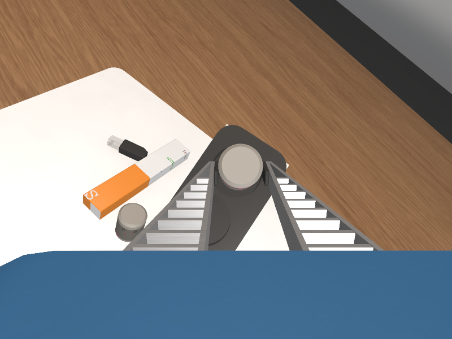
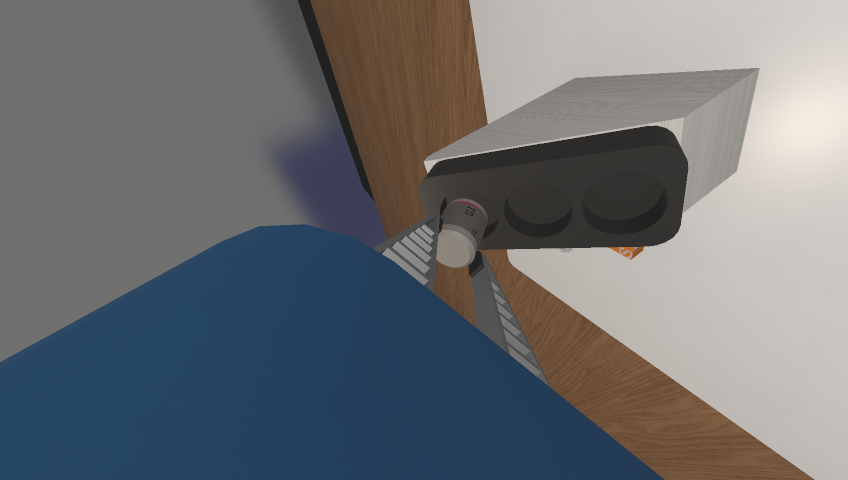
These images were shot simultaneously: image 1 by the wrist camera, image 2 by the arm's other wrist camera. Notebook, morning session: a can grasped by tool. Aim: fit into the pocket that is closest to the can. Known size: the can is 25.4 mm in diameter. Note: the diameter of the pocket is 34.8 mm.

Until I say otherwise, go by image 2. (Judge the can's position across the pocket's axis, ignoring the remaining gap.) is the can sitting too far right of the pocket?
no
